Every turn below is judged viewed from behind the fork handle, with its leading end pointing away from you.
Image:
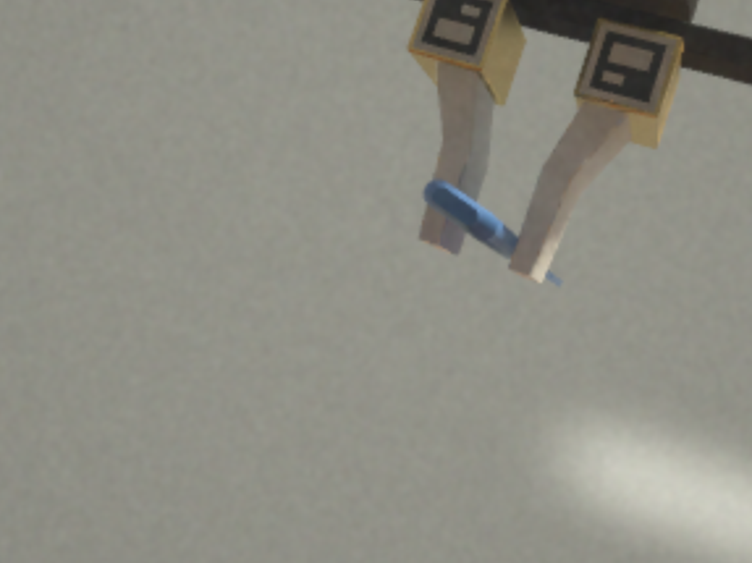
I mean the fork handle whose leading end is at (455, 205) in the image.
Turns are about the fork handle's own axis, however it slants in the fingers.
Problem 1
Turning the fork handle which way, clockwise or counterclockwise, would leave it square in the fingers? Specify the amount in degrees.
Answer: Clockwise, 17°
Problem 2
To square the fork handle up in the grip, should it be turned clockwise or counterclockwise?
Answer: Clockwise
